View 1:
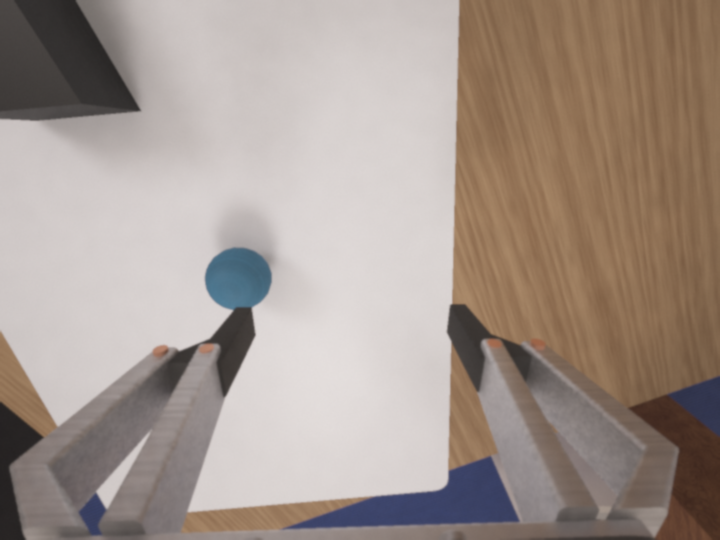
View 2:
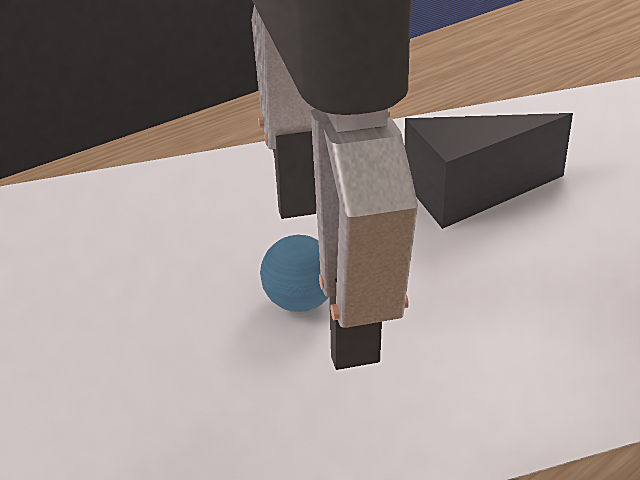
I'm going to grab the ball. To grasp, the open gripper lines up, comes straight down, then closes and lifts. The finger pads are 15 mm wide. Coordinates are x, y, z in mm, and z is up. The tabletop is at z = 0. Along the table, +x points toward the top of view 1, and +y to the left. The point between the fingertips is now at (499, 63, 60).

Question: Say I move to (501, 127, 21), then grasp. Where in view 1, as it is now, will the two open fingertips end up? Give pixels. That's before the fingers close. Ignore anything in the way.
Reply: (155, 280) and (314, 279)

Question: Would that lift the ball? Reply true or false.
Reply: true

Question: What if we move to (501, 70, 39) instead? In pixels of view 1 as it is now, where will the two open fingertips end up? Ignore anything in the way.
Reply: (251, 294) and (423, 292)

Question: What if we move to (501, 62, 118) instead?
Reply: (202, 424) and (510, 416)

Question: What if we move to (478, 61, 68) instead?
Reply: (261, 369) and (454, 366)

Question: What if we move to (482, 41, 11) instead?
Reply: (318, 301) and (460, 299)

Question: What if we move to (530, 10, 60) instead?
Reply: (376, 253) and (583, 251)

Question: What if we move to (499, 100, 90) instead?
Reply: (127, 368) and (371, 363)

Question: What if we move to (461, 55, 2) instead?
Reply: (299, 324) and (430, 322)
